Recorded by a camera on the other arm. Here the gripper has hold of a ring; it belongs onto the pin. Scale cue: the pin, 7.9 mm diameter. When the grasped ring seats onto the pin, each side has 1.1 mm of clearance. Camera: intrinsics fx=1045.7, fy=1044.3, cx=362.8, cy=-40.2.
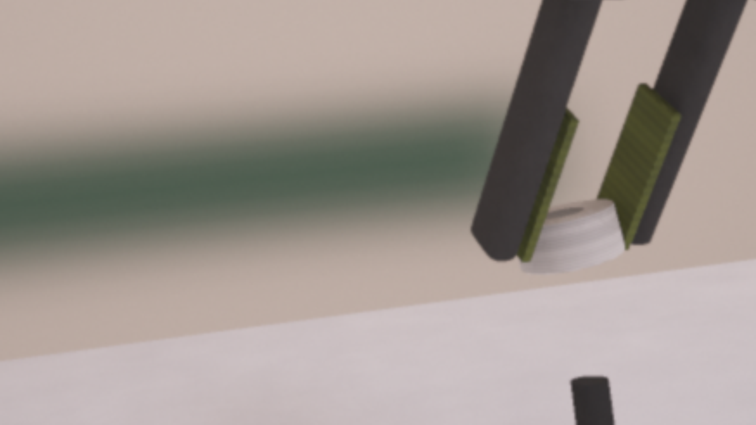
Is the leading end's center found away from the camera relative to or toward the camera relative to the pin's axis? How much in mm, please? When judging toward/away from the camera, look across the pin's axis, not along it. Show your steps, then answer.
Leading end at [572, 259], pin at [589, 380]
Gap along the axis ≈ 23.8 mm
Pushed straight on, it lands at [587, 378]
Its miss has a component of 1.5 px away from the camera
Scale that way ≈ 1.18 px/mm
Offset = 1.5 / 1.18 = 1.3 mm
=> away, 1.3 mm
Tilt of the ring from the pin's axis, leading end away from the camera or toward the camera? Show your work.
If it were straight, the ring would be seen about 83° from end-on
It's seen about 78° from end-on
Its upper end leans 83 - 78 = 5° toward the camera, so its leading end points away from the camera
=> away
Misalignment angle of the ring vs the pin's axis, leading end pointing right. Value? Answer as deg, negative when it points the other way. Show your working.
Leading end at [572, 259]
10 mm back along its center line: [560, 211]
If it were straight, that would be at [566, 210]
The difference has a component of 5.8 px left
At about 4.83 px/mm, that's 5.8 / 4.83 = 1.2 mm
Its upper end leans asin(1.2 / 10) = 7° that way, so its leading end points right
=> +7
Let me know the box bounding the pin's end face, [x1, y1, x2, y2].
[570, 375, 609, 384]
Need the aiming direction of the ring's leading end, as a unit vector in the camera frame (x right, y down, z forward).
[0.23, 0.97, -0.11]
